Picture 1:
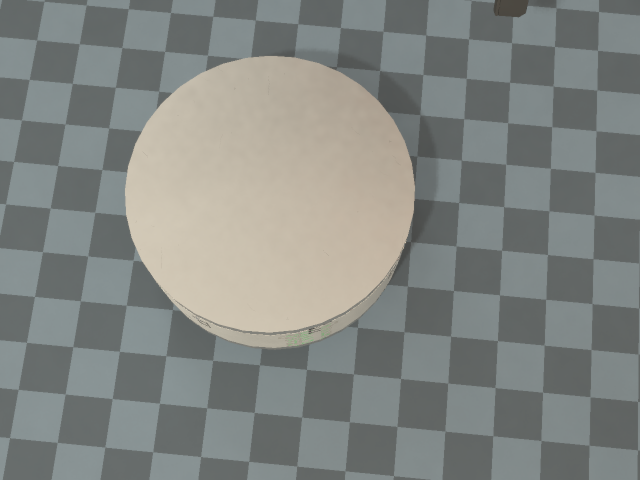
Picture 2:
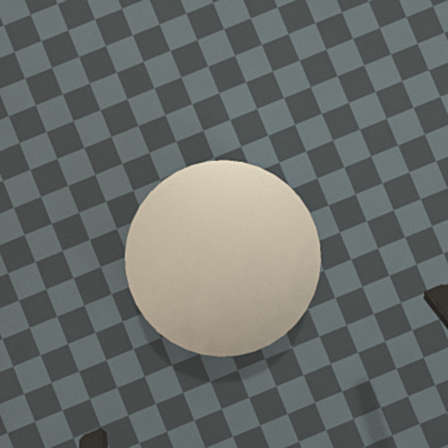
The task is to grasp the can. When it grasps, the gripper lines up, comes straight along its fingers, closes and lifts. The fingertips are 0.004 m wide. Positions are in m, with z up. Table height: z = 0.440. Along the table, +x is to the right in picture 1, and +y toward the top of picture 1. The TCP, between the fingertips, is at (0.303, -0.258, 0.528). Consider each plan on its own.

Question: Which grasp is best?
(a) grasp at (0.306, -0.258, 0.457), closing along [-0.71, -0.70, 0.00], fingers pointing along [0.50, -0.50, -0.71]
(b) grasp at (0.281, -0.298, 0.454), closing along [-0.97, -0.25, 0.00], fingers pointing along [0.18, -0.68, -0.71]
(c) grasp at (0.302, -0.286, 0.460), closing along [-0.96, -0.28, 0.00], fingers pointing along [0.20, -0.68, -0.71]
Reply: (c)

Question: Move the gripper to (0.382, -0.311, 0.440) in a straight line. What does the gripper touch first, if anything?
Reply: The can

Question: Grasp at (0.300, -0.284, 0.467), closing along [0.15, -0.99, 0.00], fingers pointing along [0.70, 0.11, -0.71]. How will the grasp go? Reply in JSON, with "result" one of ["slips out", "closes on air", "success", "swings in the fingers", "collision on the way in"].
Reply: {"result": "success"}

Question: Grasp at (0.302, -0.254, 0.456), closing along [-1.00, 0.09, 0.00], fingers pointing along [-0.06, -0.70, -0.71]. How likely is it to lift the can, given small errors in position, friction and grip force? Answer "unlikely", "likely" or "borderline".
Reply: unlikely

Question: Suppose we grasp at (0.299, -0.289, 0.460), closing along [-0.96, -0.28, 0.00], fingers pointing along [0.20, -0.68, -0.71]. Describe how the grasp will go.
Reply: It's held firmly, and lifts cleanly.

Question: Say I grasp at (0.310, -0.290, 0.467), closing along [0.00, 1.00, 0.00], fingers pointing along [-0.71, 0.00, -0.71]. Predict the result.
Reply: It's held firmly, and lifts cleanly.
